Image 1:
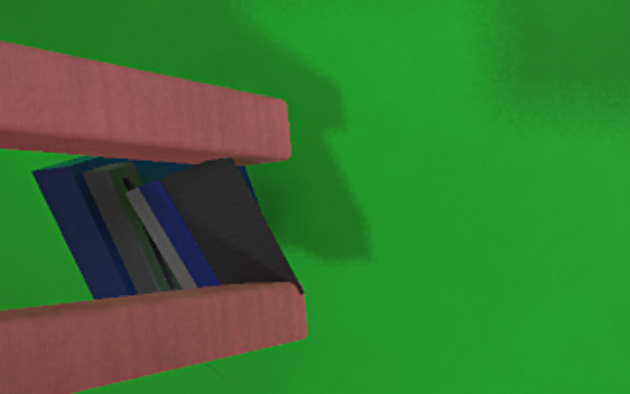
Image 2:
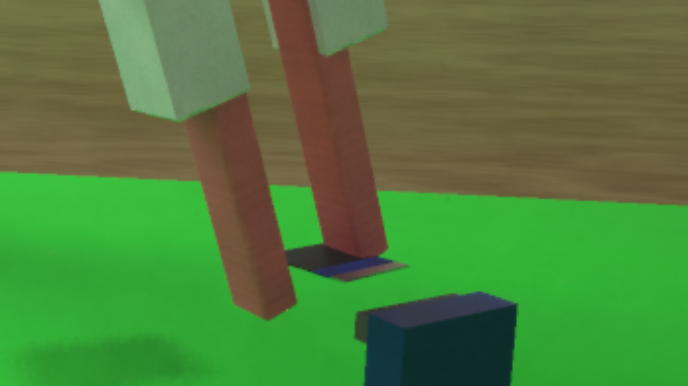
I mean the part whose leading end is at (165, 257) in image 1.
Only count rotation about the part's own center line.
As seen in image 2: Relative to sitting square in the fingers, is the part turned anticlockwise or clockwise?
clockwise
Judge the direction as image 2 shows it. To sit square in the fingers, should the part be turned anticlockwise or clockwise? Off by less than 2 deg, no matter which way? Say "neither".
anticlockwise
